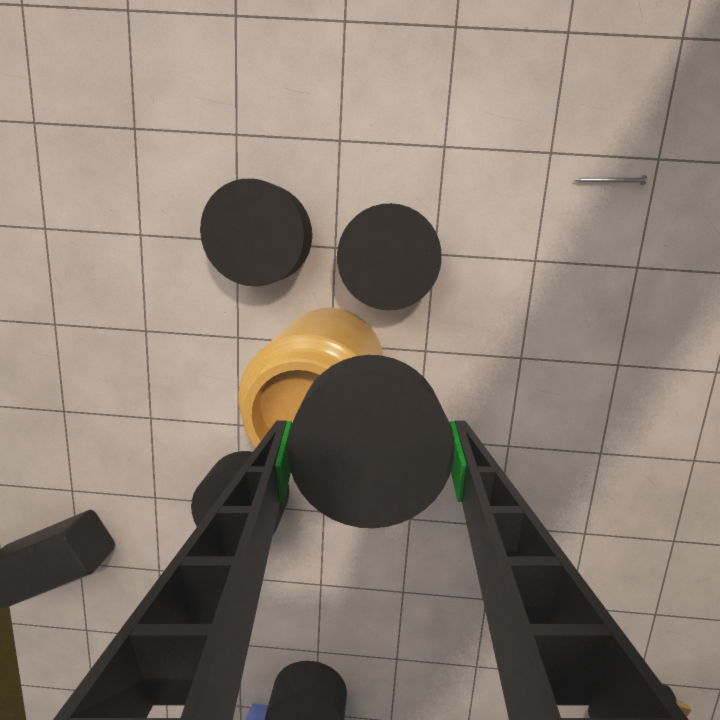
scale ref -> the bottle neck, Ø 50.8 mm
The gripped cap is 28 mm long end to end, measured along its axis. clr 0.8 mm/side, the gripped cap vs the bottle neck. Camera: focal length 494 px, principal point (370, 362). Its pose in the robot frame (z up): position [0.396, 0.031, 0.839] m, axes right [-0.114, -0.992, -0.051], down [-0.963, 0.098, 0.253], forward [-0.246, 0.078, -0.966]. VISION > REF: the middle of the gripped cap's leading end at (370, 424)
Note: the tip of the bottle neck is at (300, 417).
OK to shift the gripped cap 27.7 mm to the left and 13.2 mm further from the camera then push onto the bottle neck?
Not yet. Tilt the gripped cap's tail end 4 deg further from the camera, pivoting on its leading end. Then make that move, and guide it straight on.

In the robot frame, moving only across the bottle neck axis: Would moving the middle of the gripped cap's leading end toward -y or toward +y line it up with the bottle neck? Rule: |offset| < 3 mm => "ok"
+y

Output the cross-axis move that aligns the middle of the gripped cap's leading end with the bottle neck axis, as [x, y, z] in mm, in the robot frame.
[-0.3, 30.7, 0.0]

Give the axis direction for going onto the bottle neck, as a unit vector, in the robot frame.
[0.00, 0.00, -1.00]

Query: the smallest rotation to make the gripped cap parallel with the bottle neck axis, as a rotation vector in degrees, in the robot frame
[-3, -3, 0]

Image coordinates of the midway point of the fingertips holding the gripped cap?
(370, 438)

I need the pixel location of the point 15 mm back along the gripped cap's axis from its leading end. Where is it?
(370, 438)

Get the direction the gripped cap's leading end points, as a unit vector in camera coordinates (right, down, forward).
[0.00, -0.20, 0.98]

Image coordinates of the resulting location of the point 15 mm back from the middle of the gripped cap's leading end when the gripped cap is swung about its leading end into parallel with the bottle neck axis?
(368, 440)

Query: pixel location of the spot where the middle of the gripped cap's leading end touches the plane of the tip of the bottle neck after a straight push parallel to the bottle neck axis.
(372, 410)

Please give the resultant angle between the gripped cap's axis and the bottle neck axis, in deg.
4
